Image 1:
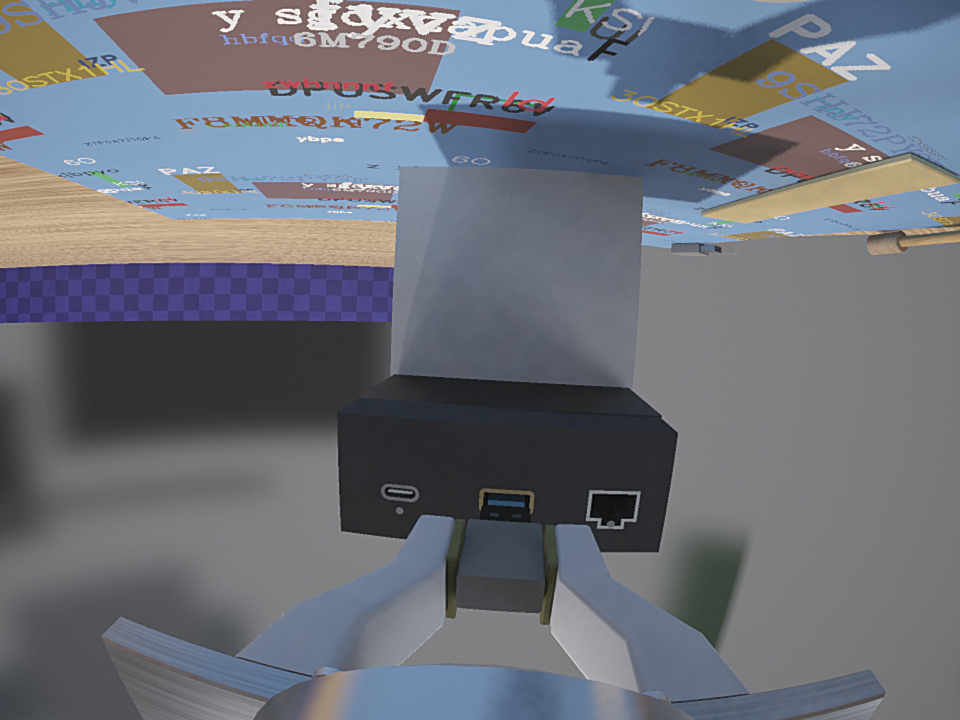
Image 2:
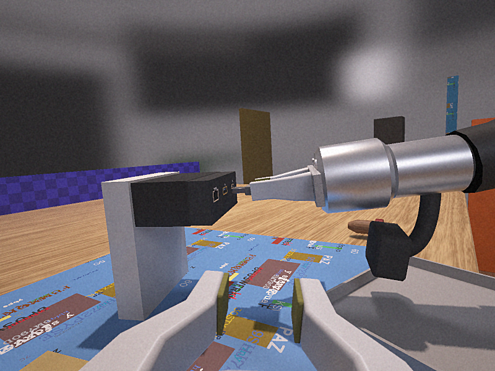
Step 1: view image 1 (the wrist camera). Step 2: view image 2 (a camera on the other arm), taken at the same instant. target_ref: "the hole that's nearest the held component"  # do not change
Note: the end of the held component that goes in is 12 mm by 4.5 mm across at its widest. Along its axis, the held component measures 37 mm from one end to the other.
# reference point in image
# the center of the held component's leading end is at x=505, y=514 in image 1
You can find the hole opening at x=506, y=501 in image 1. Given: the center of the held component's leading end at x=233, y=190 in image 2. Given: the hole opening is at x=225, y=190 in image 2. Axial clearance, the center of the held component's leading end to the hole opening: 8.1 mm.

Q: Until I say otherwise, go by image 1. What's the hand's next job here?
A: It's lined up and straight, so slide it straight in.
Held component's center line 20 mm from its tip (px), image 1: x=502, y=552
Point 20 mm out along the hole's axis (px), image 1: x=503, y=535
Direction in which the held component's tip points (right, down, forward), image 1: [0.08, -0.12, 0.99]
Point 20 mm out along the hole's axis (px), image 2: x=246, y=189
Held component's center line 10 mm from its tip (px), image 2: x=244, y=189
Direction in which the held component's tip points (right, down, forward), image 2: [-0.98, 0.03, 0.19]
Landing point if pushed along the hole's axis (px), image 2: x=225, y=190
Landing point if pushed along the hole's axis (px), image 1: x=506, y=501
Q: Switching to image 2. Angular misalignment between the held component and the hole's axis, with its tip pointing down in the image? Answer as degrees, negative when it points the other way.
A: 0
